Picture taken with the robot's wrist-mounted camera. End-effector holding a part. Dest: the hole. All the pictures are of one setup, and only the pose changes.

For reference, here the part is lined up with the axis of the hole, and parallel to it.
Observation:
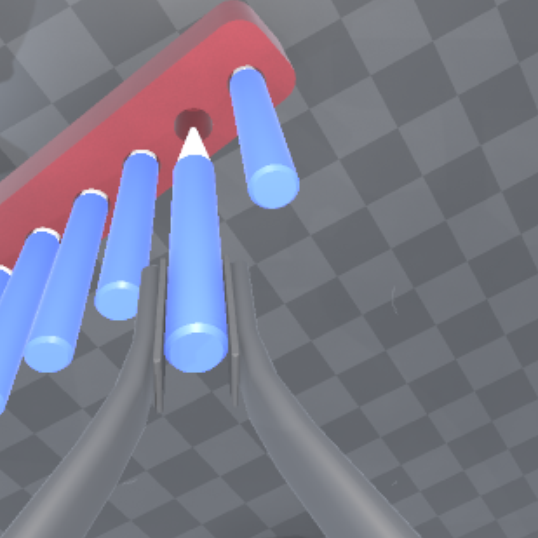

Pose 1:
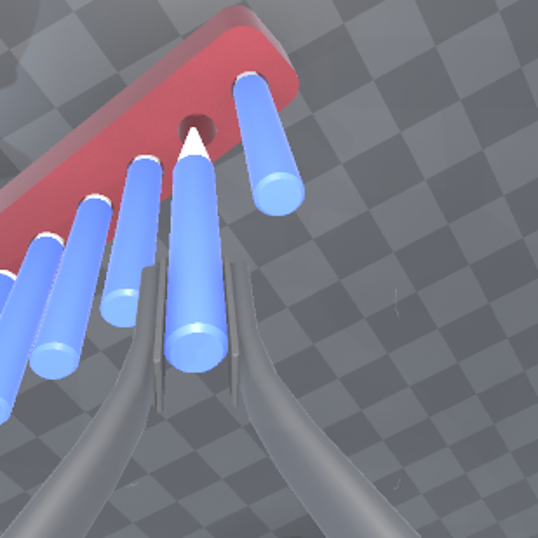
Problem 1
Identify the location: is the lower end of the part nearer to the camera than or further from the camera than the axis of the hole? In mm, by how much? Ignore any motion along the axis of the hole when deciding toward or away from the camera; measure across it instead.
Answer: Nearer, 1.9 mm
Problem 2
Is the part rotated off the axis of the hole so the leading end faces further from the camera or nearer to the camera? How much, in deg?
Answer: 0.0 deg
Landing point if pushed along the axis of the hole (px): (193, 126)

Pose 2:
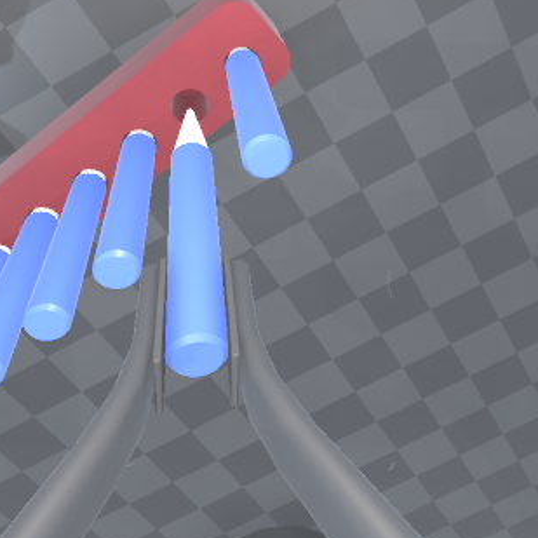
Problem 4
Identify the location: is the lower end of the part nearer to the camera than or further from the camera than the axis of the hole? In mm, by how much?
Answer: Nearer, 2.1 mm
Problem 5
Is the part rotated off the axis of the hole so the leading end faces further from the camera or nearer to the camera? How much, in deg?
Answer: Nearer, 6.3 deg
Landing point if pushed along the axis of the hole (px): (190, 100)

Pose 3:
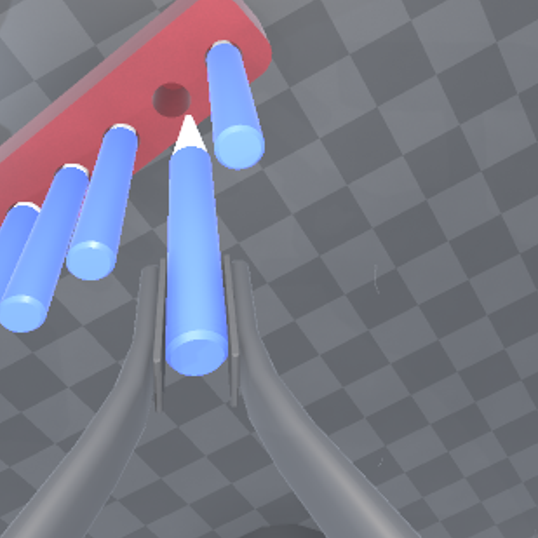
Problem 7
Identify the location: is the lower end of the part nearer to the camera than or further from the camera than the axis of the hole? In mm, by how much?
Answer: Further, 1.7 mm
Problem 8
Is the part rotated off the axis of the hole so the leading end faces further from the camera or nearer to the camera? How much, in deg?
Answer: Nearer, 4.3 deg
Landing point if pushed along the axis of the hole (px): (188, 105)

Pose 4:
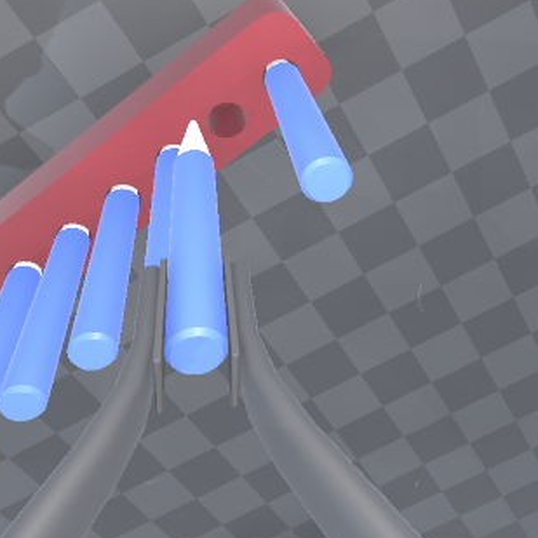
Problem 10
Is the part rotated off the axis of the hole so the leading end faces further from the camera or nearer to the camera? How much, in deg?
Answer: Nearer, 2.4 deg
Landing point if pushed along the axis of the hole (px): (193, 122)

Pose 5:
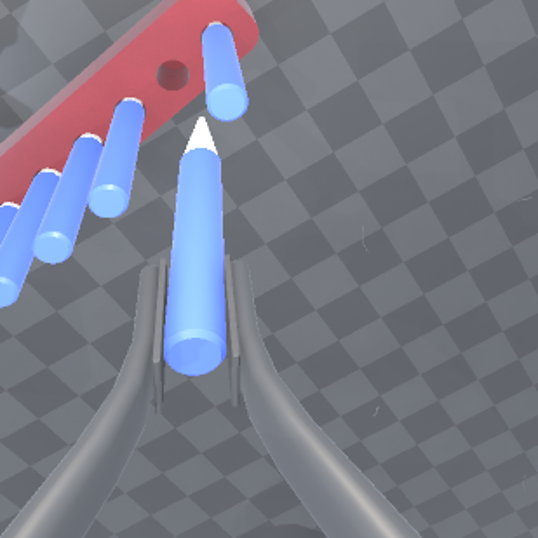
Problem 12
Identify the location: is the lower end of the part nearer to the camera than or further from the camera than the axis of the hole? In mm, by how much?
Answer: Further, 0.7 mm
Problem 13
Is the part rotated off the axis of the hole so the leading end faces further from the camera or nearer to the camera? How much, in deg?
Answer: Nearer, 3.5 deg
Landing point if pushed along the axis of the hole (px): (199, 77)

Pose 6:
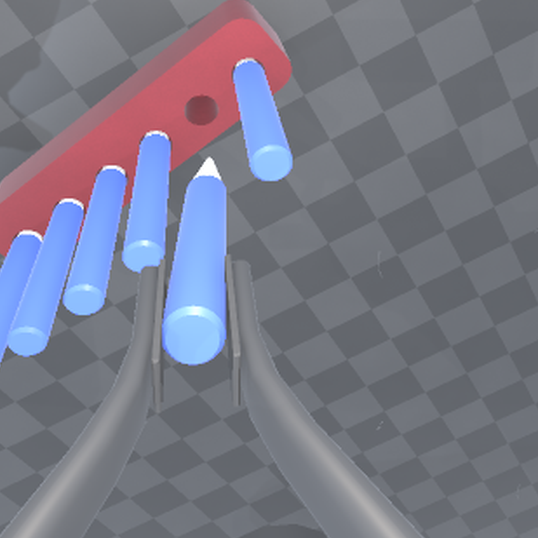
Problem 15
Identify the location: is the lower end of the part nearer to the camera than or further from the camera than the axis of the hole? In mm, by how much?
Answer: Further, 4.5 mm
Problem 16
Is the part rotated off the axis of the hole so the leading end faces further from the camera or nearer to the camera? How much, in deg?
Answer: Further, 12.6 deg
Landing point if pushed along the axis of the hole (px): (206, 120)
